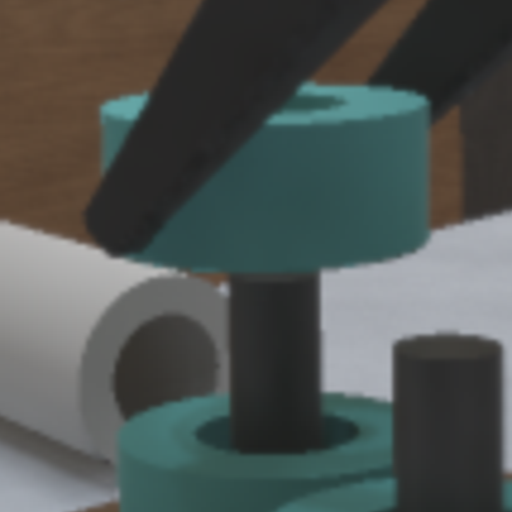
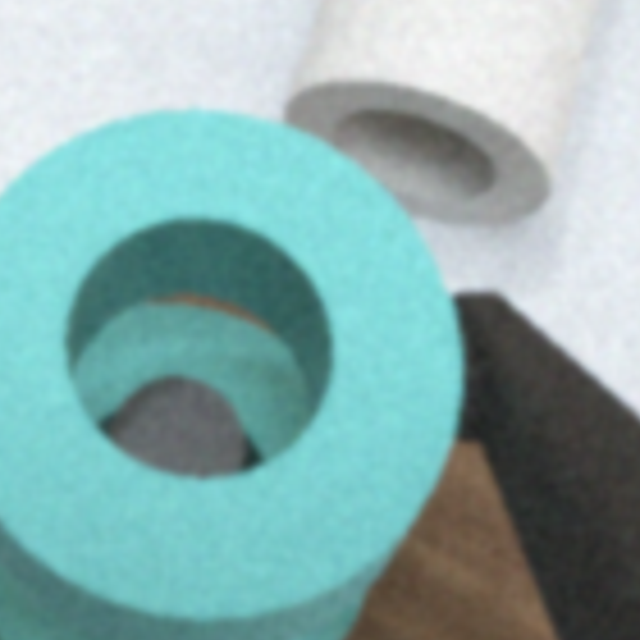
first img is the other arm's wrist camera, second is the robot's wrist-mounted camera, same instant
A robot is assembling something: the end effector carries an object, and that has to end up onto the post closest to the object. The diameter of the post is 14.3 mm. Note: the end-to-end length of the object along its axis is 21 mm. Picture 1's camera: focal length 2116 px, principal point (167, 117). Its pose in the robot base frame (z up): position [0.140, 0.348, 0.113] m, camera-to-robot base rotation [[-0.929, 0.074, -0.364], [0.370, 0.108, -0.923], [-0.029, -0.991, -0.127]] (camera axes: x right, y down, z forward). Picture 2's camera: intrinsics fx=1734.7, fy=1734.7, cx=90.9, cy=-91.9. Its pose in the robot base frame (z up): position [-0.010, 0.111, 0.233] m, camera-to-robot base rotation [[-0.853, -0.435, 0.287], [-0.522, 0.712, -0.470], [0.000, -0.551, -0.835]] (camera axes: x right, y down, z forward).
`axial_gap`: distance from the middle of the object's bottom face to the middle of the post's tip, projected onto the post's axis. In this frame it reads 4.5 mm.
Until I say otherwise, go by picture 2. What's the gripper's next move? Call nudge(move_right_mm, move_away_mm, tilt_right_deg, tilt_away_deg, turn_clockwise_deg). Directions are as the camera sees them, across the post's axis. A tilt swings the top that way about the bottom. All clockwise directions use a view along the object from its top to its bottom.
nudge(-0.8, -2.0, 0, 0, 0)
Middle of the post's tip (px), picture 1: (273, 272)
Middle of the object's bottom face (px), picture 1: (267, 241)
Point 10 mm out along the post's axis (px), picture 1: (272, 207)
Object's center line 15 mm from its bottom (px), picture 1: (264, 144)
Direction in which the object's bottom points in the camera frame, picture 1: [0.03, 0.99, 0.13]
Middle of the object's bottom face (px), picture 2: (188, 411)
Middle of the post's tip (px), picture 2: (176, 441)
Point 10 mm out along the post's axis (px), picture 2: (181, 412)
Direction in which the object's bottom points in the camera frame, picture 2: [0.00, 0.55, 0.84]
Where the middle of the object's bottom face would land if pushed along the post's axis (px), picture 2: (186, 424)
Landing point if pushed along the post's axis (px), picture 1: (267, 270)

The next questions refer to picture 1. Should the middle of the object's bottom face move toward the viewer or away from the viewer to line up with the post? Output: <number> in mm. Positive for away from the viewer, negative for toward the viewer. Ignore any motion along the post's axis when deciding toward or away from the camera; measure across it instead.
-2

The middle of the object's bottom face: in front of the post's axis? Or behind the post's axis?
Behind
